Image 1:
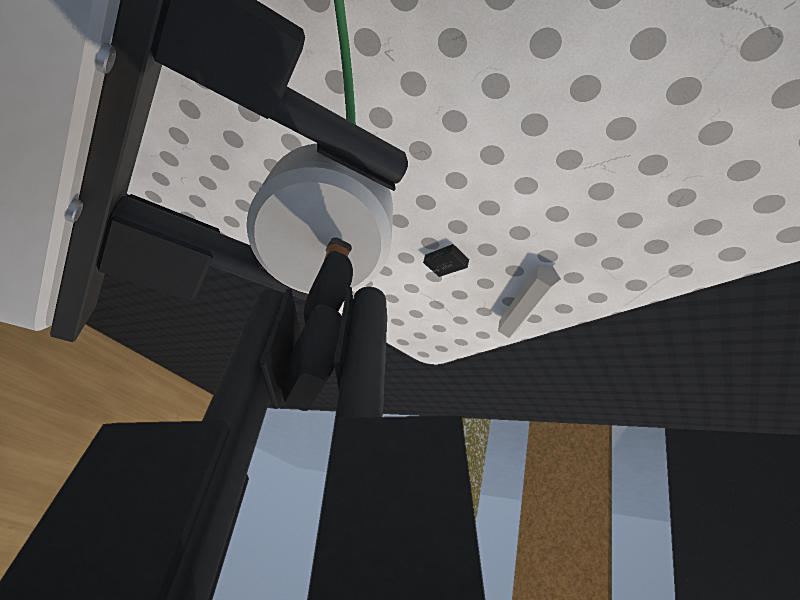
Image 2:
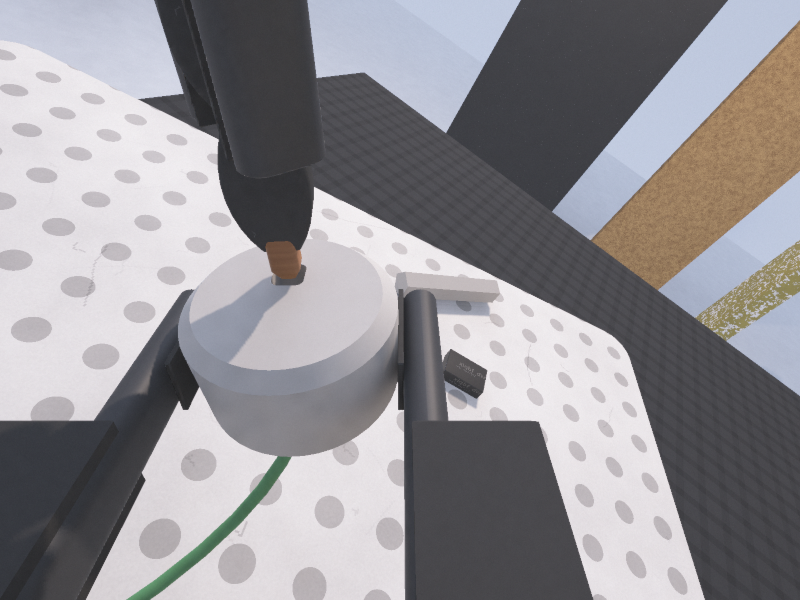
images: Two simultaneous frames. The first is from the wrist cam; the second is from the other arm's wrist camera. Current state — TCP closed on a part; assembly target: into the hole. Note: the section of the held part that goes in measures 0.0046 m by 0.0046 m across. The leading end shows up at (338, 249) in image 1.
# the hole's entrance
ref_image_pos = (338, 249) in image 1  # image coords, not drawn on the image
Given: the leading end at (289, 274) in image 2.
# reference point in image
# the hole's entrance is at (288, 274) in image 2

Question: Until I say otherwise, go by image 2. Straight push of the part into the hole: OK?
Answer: No. Turn the part 4° clockwise, as seen from its tail end. Then guide it straight in.
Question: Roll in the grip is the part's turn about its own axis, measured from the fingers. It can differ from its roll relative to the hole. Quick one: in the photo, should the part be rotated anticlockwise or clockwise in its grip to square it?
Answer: It should be rotated anticlockwise in its grip.
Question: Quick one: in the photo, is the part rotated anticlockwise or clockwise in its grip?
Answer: It's rotated clockwise in its grip.
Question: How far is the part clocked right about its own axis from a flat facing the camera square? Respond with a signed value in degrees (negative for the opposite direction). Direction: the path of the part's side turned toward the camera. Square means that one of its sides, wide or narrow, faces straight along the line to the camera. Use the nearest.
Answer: -14
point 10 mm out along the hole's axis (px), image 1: (333, 272)
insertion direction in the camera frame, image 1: [0.01, -0.59, 0.81]
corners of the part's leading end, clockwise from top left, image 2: (282, 269), (297, 268), (295, 278), (280, 279)
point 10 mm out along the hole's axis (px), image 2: (277, 223)
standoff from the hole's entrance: 0.2 mm
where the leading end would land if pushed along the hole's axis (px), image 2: (289, 274)
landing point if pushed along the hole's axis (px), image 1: (338, 249)
